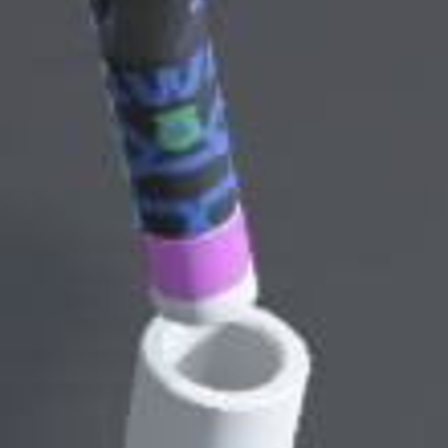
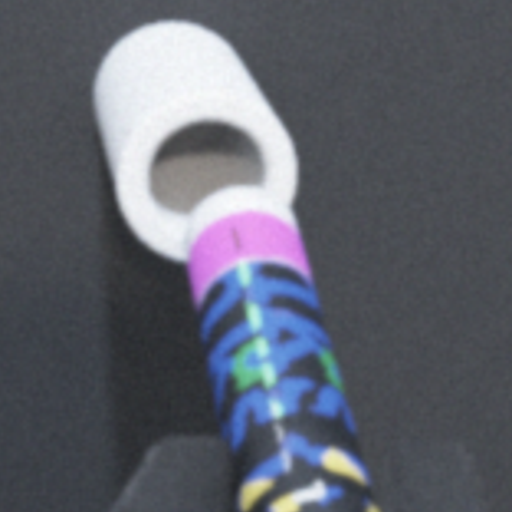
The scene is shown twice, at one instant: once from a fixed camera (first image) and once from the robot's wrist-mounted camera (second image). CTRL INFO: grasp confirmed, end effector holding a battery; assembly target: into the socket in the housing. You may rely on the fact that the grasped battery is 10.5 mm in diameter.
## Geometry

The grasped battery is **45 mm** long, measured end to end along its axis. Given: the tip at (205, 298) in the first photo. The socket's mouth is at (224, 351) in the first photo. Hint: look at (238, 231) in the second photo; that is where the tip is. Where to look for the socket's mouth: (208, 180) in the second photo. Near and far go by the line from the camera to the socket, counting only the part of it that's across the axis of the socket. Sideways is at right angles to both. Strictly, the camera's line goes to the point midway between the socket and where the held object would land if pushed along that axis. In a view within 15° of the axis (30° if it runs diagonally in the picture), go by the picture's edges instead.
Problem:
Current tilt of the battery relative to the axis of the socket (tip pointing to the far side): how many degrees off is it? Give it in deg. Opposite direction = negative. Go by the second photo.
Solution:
-16
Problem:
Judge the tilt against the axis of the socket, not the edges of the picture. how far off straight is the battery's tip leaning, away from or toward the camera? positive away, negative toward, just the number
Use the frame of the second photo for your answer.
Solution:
-16°
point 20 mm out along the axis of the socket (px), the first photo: (252, 200)
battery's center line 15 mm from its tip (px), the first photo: (181, 179)
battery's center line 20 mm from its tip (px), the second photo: (272, 370)
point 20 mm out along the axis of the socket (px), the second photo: (239, 248)
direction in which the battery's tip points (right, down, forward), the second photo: [-0.24, -0.54, 0.81]
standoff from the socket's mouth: 7.8 mm
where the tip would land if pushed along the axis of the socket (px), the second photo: (227, 205)
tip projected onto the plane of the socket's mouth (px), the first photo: (195, 355)
